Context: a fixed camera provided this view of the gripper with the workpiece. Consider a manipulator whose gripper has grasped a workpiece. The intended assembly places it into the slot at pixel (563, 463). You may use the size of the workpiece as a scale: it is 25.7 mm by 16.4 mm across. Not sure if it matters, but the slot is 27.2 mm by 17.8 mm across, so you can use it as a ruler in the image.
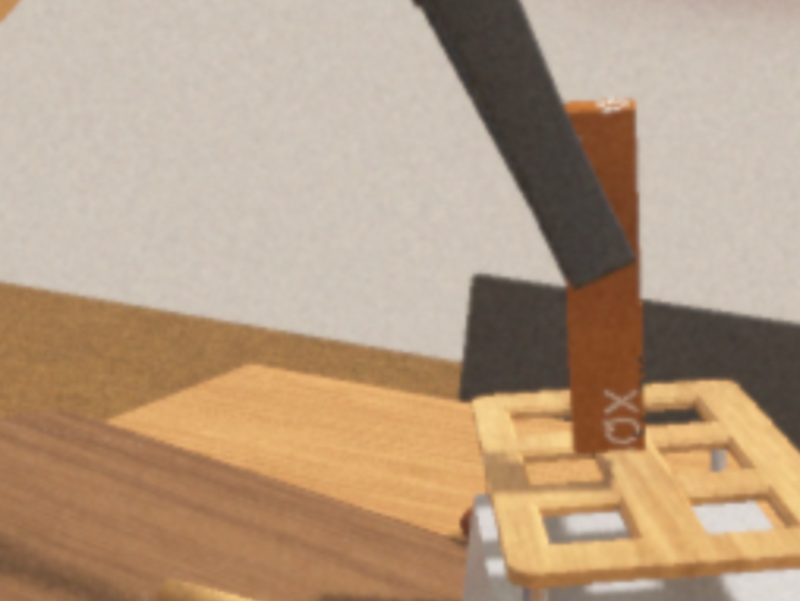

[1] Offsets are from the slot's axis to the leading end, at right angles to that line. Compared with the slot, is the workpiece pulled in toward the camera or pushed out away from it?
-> Pulled in
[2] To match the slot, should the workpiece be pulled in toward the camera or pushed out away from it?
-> Pushed out
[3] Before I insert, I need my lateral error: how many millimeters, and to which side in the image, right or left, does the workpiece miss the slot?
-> 11.1 mm, right
